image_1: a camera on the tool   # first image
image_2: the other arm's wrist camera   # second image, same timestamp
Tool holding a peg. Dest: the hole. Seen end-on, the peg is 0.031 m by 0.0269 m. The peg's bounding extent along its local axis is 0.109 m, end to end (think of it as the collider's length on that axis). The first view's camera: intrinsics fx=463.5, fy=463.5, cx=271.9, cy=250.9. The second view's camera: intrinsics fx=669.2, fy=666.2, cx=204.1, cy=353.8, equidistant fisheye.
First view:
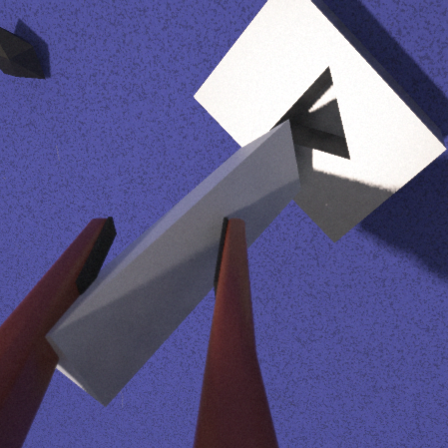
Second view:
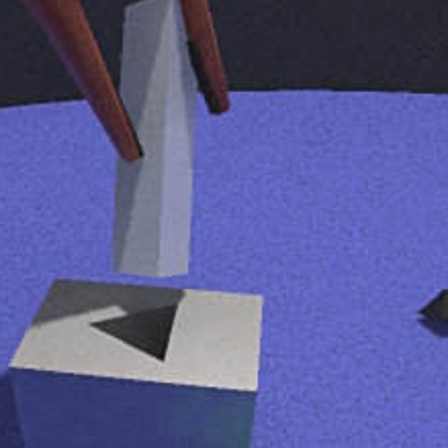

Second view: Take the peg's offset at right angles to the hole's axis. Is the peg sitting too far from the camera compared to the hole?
Yes
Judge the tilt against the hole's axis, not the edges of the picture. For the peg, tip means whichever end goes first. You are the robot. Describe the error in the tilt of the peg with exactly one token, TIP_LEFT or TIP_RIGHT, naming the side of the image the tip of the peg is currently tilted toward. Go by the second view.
TIP_LEFT
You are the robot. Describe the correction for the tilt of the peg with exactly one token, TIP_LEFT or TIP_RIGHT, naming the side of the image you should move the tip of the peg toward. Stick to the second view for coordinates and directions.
TIP_RIGHT
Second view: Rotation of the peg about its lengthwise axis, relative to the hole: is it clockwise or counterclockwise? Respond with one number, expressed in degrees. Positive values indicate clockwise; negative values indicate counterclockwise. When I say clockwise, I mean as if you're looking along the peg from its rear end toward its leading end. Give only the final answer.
14
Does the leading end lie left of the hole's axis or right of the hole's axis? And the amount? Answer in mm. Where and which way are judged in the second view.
Right, 4.0 mm
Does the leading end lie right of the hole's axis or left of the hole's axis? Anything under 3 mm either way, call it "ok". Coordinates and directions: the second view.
Right
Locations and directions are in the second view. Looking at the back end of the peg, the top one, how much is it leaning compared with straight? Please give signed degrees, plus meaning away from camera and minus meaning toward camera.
+27°
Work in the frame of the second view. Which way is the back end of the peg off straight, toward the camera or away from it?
Away from the camera, by 27°.
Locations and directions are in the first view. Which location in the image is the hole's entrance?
[314, 121]
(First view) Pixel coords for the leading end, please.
[276, 153]
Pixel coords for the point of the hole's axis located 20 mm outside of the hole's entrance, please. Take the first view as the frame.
[303, 127]
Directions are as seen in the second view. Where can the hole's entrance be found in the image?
[142, 328]
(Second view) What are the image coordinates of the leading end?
[152, 273]
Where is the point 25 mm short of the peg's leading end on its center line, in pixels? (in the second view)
[155, 209]
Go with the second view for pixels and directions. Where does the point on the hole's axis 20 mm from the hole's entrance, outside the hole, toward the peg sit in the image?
[142, 284]
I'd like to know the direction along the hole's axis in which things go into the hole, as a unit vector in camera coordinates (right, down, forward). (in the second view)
[-0.04, 0.78, 0.62]
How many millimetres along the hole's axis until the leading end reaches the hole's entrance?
15.0 mm
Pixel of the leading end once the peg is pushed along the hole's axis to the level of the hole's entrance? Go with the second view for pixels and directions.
[152, 305]
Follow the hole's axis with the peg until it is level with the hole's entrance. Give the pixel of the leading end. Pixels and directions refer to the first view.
[285, 147]
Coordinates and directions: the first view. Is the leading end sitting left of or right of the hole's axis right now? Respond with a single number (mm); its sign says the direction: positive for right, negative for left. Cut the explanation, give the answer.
-12.0
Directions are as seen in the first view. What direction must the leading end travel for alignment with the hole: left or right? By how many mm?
Right, 12.0 mm
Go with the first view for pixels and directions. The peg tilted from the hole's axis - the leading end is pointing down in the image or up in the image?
Up
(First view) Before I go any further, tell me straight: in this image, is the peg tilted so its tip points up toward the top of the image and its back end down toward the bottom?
Yes
